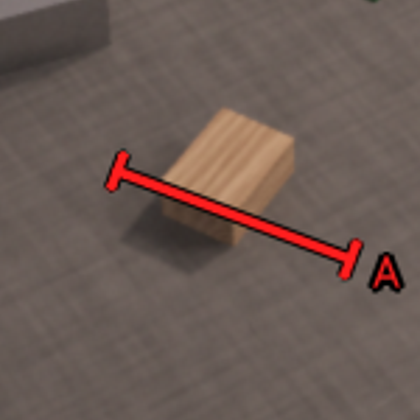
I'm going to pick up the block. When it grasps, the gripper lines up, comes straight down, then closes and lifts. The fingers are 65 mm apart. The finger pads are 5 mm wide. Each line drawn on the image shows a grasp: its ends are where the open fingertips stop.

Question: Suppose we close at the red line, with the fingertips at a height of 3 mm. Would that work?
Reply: Yes
